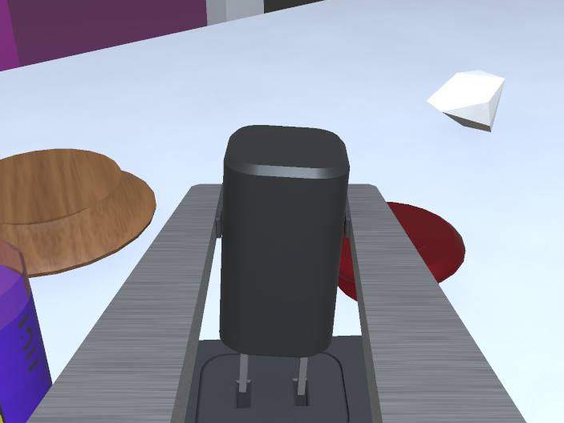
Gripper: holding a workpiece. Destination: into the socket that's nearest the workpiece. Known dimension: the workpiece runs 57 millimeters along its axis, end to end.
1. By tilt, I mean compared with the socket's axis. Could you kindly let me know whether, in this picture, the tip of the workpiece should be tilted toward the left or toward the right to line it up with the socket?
The tip should be tilted toward the right.
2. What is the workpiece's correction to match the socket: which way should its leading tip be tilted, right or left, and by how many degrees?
Right, 4 degrees
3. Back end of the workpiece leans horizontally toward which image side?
Right
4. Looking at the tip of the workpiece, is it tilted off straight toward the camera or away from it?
Toward
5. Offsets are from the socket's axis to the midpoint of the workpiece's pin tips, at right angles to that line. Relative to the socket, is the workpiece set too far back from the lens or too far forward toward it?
Too far back from the lens, 1.4 mm.
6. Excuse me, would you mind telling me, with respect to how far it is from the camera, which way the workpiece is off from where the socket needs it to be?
Too far from the camera
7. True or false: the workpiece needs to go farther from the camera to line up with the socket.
False
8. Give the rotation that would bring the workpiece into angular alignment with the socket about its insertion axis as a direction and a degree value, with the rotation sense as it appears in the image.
anticlockwise 3 deg
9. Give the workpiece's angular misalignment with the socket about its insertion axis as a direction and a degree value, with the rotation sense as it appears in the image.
clockwise 3 deg
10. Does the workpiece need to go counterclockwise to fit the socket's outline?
Yes
